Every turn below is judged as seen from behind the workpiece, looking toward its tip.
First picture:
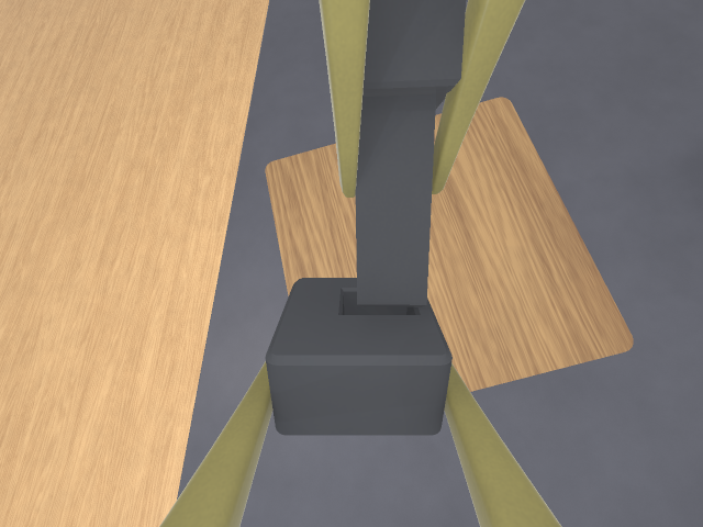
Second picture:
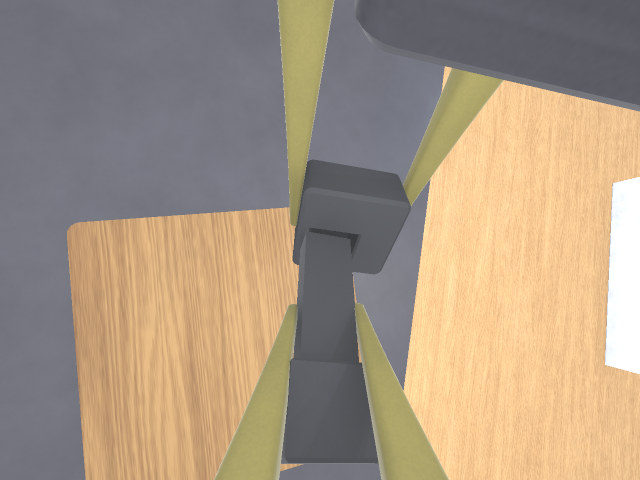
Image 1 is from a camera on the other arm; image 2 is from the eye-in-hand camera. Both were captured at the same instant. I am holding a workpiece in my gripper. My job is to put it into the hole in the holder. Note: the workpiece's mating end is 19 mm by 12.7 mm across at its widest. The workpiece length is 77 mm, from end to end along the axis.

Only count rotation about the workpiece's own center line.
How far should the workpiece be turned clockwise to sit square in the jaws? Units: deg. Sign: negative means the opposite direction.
-15
